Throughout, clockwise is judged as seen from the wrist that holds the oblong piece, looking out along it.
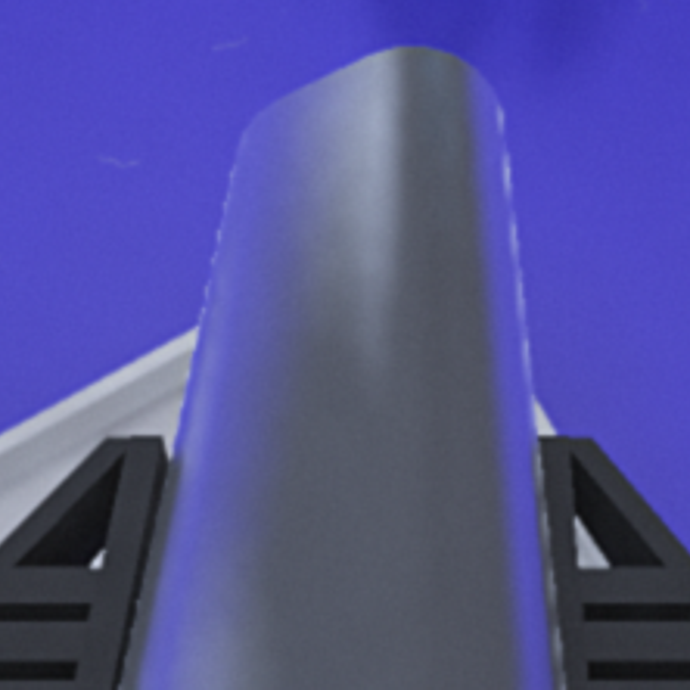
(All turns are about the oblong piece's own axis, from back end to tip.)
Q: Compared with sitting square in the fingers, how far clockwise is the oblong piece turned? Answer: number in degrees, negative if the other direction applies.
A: -27
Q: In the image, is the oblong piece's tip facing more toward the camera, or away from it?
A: Away
